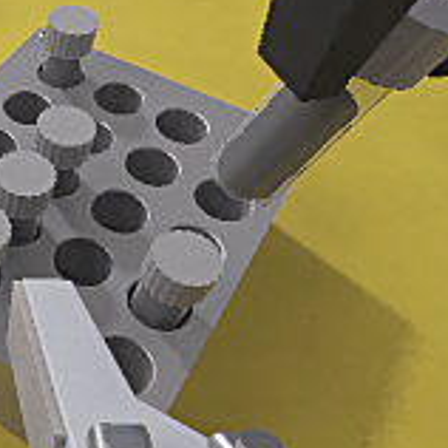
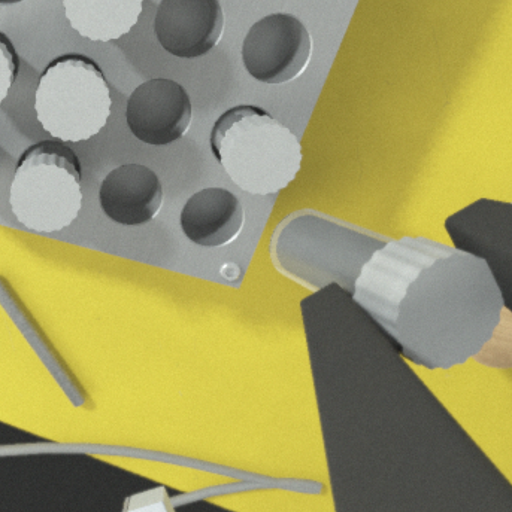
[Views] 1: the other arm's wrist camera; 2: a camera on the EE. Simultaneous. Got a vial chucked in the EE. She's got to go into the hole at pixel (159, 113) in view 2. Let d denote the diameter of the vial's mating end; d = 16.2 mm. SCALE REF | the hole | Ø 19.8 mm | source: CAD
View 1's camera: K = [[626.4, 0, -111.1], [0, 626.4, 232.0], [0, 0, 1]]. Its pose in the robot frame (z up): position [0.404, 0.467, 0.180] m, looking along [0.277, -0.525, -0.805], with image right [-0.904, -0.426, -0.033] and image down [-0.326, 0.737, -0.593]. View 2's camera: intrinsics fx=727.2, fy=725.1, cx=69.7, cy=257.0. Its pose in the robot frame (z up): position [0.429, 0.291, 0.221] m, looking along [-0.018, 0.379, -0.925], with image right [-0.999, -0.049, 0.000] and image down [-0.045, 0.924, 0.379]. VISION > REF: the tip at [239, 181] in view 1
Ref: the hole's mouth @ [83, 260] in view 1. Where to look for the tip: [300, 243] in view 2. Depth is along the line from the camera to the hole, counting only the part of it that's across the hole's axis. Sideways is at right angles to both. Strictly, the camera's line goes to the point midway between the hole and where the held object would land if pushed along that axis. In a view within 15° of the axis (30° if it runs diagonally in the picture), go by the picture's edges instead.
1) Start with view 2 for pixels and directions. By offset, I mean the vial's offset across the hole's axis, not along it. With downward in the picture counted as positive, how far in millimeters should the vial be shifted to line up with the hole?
-15.9 mm
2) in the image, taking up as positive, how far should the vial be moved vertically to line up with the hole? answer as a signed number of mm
+15.9 mm
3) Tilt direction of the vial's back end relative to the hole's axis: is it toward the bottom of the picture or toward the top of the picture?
Up
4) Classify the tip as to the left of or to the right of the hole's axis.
Right
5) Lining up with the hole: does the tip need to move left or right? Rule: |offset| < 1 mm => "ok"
Left
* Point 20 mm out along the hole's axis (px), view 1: [96, 225]
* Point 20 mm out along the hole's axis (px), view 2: [167, 127]
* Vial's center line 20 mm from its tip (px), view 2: [352, 267]
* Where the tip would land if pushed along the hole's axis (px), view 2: [236, 164]
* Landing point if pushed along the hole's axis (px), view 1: [150, 322]
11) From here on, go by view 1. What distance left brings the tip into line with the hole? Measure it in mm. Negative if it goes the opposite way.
27.3
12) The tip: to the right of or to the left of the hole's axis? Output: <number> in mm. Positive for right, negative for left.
27.3
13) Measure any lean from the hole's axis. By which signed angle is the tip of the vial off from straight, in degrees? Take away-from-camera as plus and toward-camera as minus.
-9°
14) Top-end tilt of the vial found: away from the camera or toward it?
The top end is tilted 9° away from the camera.
